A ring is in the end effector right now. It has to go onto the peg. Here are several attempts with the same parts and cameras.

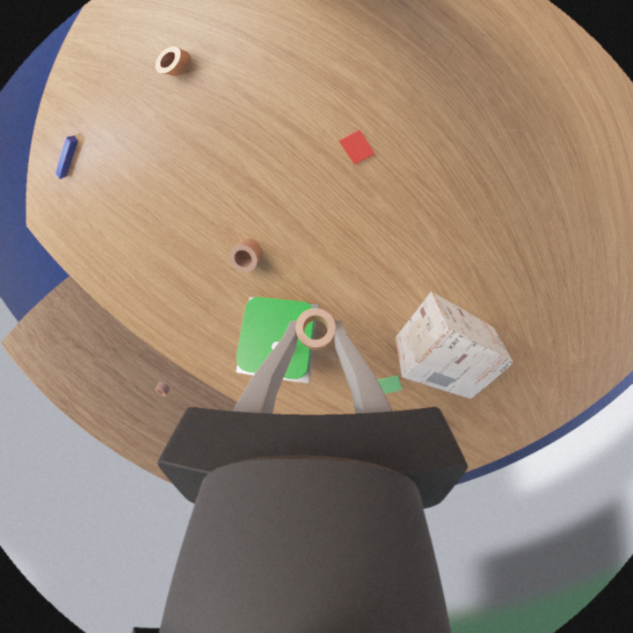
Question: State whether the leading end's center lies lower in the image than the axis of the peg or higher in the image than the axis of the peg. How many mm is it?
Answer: higher, 8.4 mm
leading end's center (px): (316, 332)
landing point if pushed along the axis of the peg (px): (316, 336)

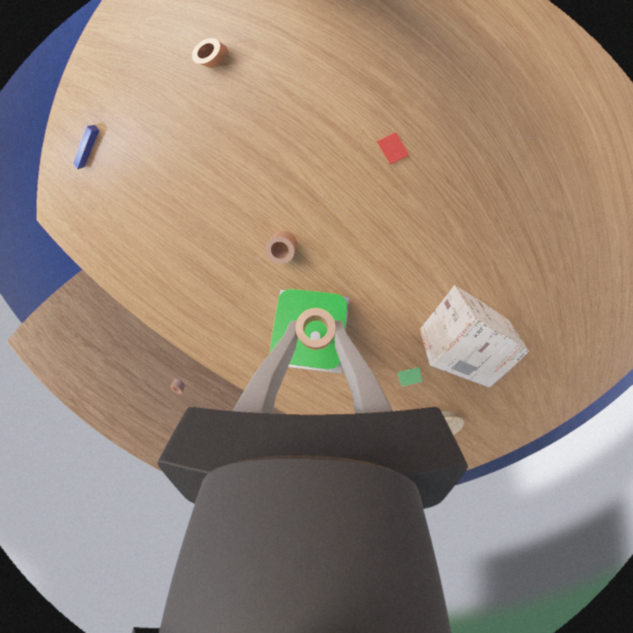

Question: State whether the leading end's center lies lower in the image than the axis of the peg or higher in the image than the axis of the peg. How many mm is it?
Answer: lower, 1.5 mm
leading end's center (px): (316, 332)
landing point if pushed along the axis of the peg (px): (317, 338)

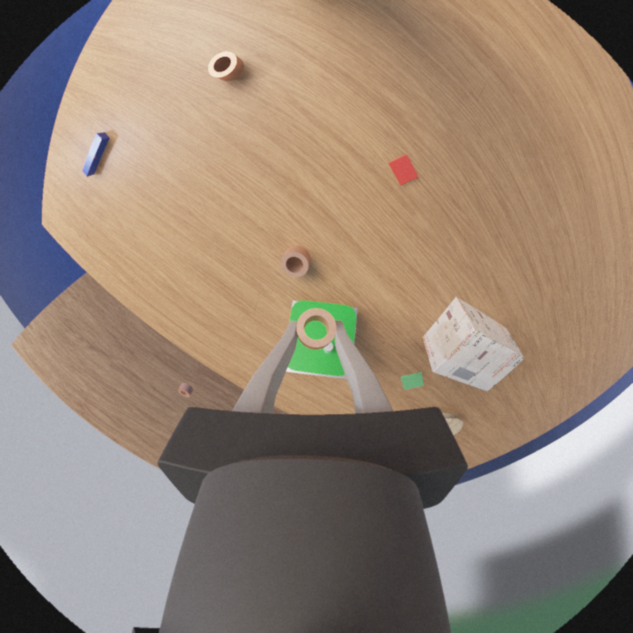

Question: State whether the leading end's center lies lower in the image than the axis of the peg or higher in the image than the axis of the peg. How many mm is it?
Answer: higher, 4.9 mm
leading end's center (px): (315, 332)
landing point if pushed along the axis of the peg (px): (316, 341)

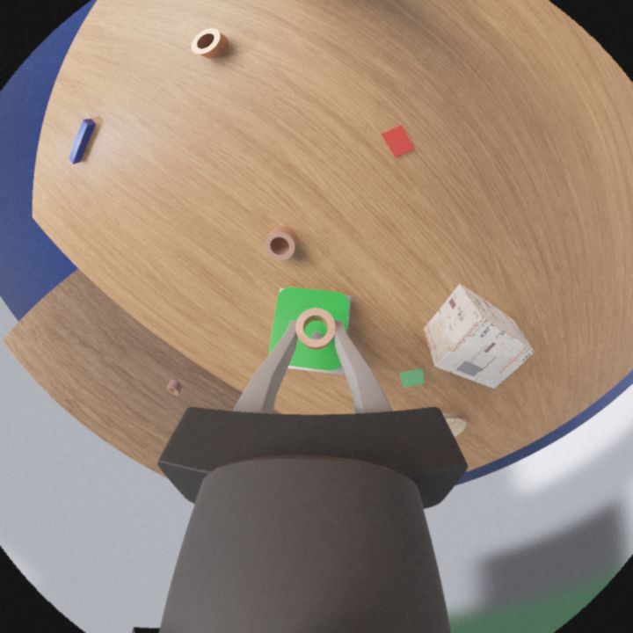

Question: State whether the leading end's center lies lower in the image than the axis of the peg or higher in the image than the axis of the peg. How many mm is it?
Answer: 0.0 mm
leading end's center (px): (316, 332)
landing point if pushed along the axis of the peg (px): (316, 336)

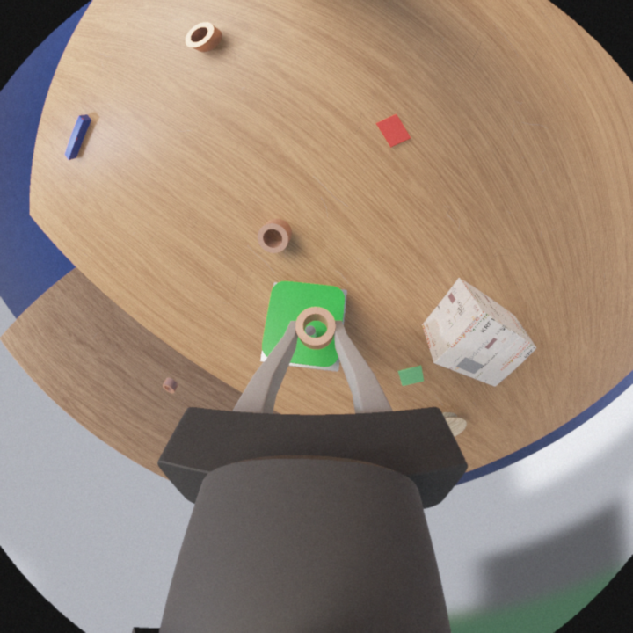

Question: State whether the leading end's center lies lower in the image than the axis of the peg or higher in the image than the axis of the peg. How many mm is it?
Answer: lower, 3.0 mm
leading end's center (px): (316, 331)
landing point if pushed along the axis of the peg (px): (316, 334)

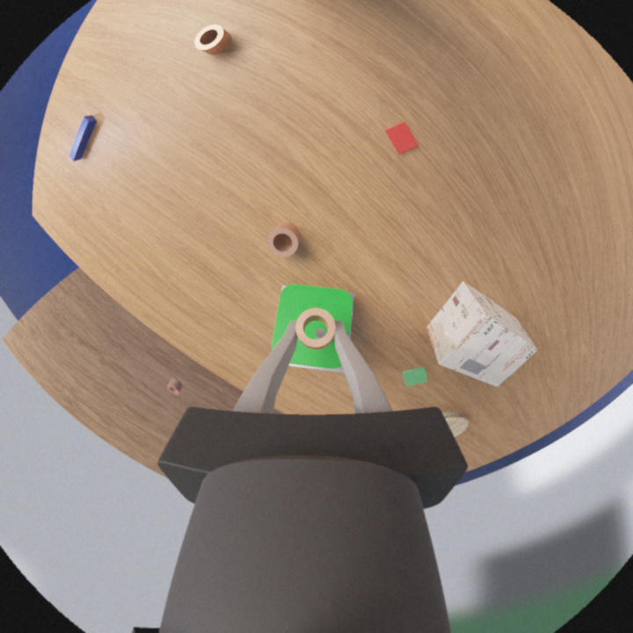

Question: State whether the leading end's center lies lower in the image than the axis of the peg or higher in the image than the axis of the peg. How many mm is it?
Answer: lower, 1.7 mm
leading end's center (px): (316, 332)
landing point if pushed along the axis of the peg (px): (316, 335)

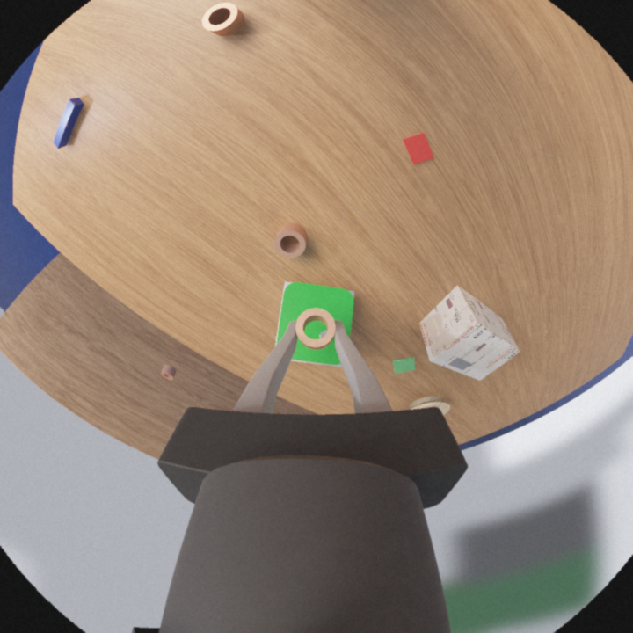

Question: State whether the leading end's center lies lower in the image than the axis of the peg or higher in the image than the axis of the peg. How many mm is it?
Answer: higher, 0.9 mm
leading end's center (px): (316, 332)
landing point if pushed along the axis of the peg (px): (314, 333)

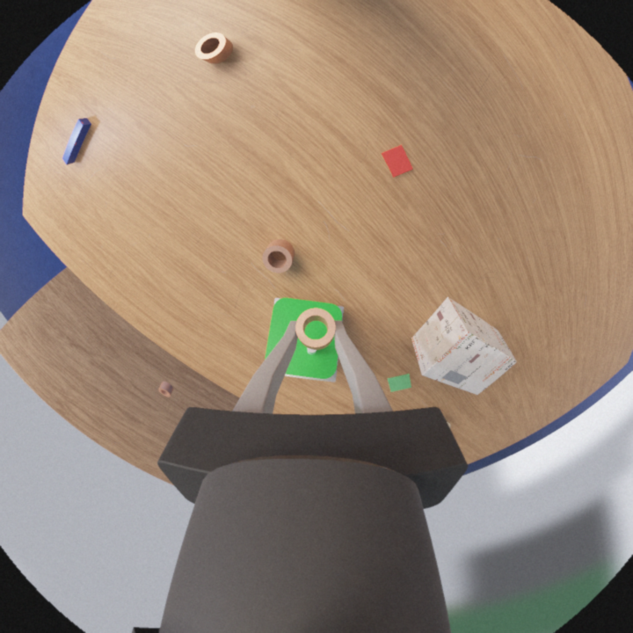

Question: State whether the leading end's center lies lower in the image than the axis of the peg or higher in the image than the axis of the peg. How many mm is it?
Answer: higher, 8.4 mm
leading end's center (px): (316, 332)
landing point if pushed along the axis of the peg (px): (314, 338)
